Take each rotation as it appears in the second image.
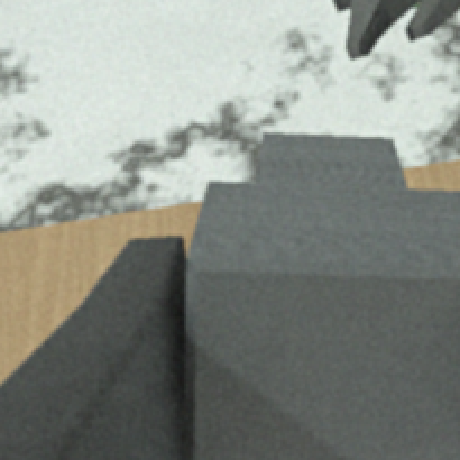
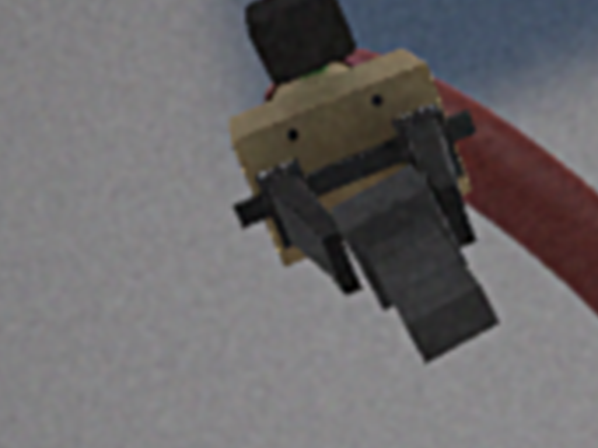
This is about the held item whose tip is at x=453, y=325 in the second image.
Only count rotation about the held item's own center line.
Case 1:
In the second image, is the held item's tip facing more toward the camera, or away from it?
Toward
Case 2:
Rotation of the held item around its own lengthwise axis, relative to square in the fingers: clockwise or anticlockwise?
Anticlockwise
